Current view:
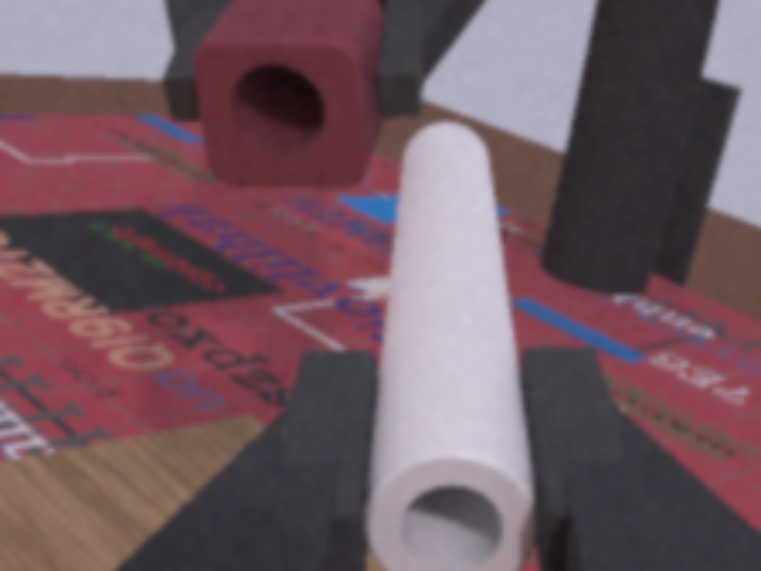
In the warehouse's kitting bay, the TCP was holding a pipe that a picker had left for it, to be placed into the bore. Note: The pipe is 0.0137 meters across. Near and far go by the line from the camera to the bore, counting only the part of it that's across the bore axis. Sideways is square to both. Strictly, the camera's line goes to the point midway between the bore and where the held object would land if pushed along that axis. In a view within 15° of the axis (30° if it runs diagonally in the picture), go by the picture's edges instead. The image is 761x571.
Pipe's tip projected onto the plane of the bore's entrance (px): (449,147)
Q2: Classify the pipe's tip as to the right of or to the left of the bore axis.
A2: Right
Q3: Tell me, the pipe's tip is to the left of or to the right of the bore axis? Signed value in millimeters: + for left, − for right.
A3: -28.5
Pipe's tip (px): (445,165)
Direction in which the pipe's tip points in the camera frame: [0.00, -0.42, 0.91]
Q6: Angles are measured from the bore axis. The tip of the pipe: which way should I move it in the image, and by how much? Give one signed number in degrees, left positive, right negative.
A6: -2°
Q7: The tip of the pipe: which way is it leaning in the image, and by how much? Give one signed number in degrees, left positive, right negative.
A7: 2°
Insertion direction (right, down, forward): [0.10, -0.57, 0.82]
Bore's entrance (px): (277,109)
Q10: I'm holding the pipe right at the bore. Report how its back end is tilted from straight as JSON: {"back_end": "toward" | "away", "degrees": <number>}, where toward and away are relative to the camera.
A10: {"back_end": "toward", "degrees": 12}
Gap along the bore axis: 6.7 mm
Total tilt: 12 degrees
